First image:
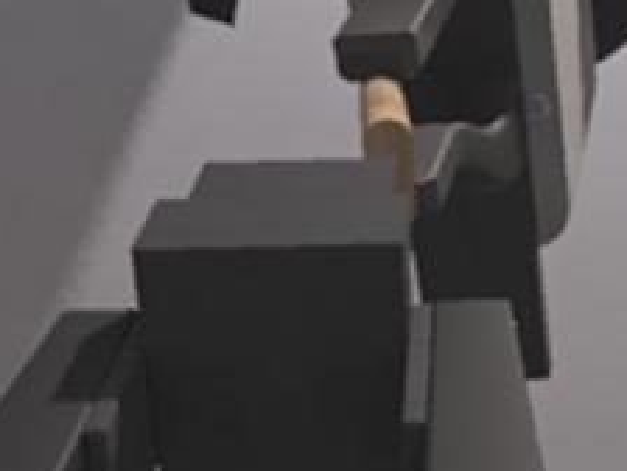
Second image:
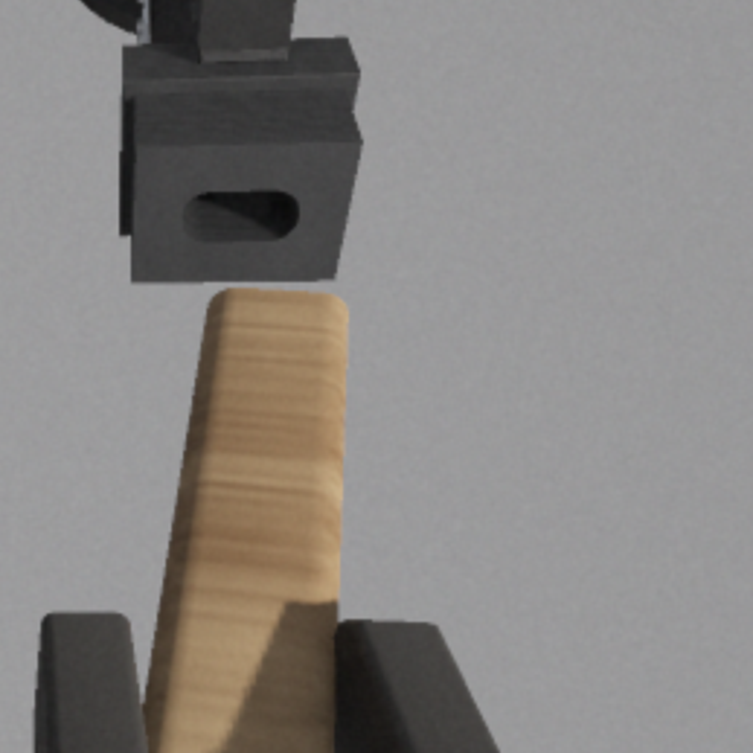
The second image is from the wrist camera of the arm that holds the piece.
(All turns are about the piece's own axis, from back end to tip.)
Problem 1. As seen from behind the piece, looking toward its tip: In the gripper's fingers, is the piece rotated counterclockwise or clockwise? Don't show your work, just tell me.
counterclockwise
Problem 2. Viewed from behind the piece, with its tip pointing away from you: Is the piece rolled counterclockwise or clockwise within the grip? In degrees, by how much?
7 degrees counterclockwise
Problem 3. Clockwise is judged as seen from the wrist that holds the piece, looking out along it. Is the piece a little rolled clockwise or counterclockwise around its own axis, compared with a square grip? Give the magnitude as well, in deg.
7 degrees counterclockwise
